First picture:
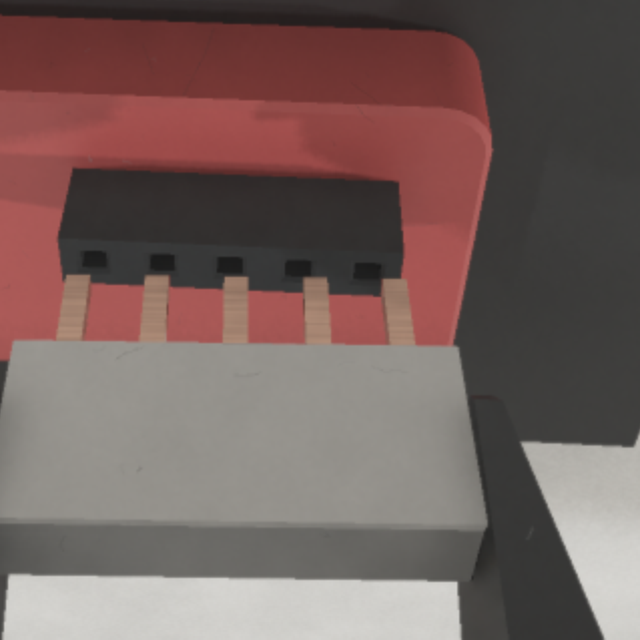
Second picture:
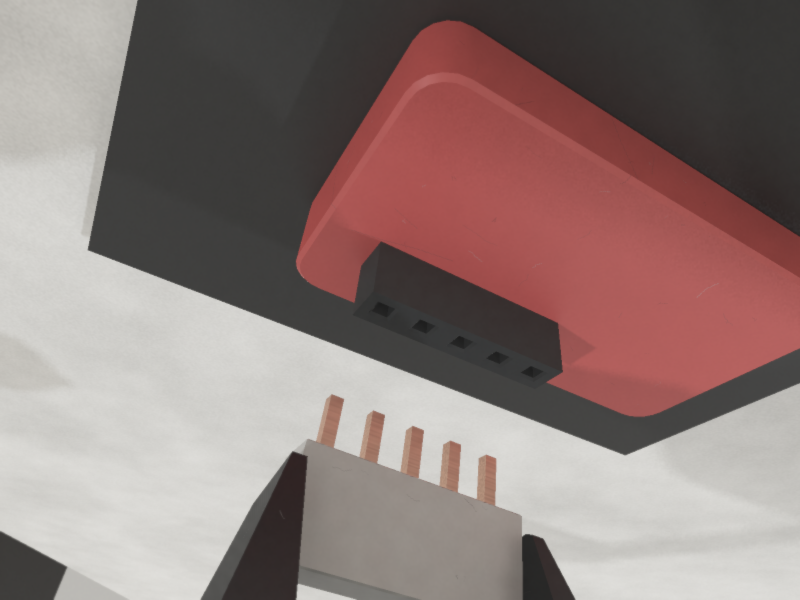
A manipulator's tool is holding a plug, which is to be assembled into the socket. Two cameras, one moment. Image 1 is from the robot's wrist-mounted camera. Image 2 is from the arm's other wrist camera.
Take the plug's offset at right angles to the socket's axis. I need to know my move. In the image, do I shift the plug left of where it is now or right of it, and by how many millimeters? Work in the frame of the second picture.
Right of it, 7.4 mm
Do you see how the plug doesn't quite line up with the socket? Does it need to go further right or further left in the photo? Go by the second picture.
It needs to go further right.
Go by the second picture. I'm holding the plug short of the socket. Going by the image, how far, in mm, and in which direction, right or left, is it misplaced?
7.4 mm, left
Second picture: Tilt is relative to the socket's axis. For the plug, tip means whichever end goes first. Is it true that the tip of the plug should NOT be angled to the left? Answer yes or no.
no
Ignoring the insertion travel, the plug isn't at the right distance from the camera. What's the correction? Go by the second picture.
Bring it closer to the camera.
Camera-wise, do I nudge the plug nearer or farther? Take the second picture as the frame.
nearer
